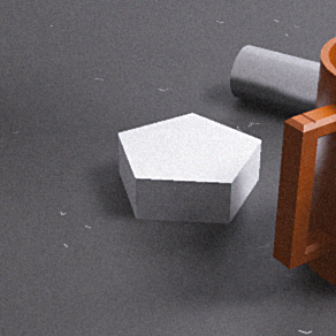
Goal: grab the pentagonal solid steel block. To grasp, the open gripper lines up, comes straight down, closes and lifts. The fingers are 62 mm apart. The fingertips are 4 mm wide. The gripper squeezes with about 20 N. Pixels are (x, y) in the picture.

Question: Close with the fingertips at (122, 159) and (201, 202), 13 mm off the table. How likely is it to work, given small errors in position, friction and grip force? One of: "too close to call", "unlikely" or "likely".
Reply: unlikely
